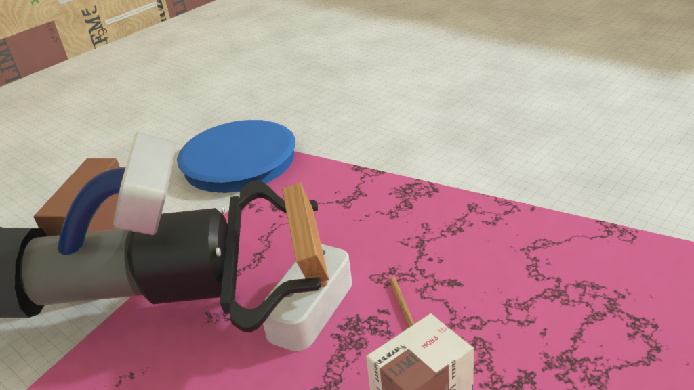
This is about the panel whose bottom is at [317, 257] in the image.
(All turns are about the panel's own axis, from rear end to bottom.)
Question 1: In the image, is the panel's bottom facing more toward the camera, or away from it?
away
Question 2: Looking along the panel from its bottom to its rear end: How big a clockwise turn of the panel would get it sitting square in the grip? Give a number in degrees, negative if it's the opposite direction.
-7.3
